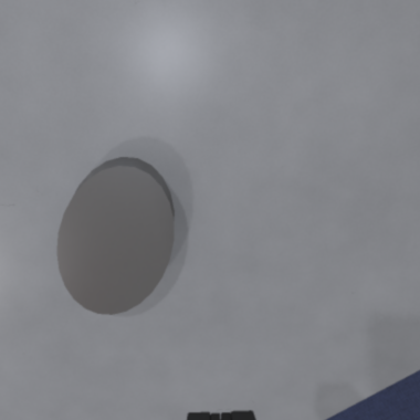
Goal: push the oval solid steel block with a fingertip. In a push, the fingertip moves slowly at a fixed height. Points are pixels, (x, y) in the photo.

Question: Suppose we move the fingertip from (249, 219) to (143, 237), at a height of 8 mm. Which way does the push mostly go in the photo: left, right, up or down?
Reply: left

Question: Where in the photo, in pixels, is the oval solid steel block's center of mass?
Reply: (116, 240)

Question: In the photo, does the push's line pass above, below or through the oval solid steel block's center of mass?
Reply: Through it

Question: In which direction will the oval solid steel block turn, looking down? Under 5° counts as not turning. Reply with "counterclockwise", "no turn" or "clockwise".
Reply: no turn
